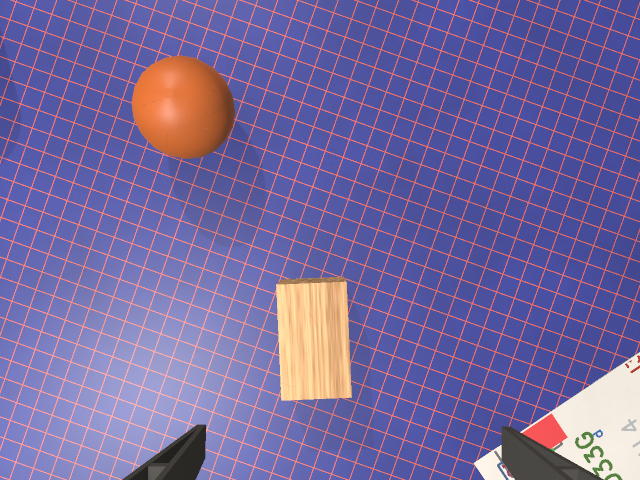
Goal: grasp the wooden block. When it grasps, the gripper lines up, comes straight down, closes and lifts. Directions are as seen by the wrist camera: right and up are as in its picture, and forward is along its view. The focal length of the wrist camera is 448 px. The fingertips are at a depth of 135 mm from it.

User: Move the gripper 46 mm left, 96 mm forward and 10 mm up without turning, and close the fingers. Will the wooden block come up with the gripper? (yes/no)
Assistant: no
